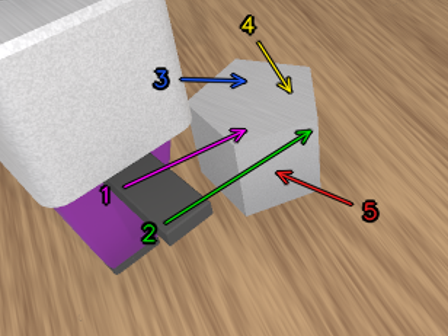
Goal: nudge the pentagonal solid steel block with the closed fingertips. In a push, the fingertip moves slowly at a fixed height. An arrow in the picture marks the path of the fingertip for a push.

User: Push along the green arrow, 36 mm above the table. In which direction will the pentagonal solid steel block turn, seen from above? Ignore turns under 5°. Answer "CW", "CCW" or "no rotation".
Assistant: CCW
